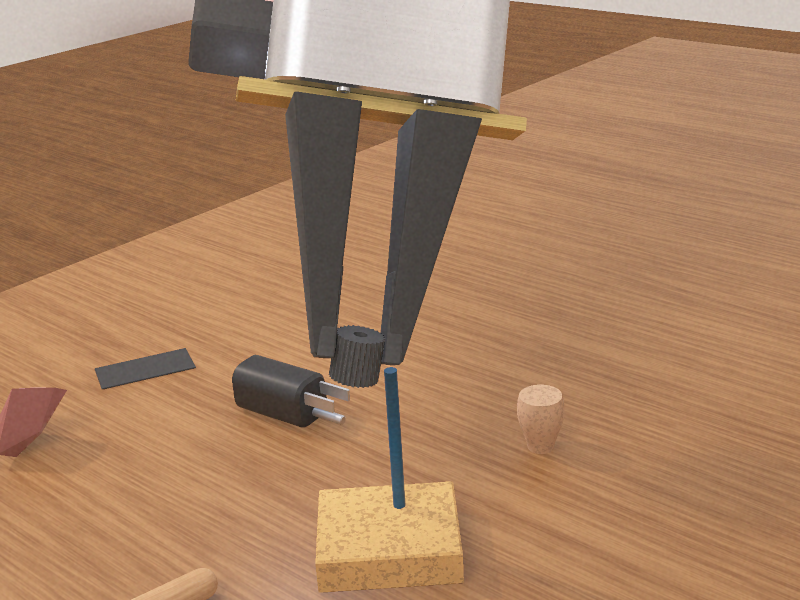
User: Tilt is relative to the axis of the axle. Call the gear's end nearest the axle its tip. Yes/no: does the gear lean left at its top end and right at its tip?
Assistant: no
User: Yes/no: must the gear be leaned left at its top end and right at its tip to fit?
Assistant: yes
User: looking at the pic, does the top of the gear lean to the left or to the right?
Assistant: right
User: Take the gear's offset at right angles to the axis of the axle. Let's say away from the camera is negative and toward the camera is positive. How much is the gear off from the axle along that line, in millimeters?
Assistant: +14.9 mm
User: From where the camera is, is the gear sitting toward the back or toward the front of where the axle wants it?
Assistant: front
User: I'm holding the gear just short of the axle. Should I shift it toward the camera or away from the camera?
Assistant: I should shift it away from the camera.
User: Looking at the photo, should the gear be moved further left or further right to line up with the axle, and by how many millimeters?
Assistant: Further right, 14.8 mm
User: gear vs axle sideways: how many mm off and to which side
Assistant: 14.8 mm, left
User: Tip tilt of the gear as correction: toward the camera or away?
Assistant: As correction, the tip should be tilted 6.5° away from the camera.
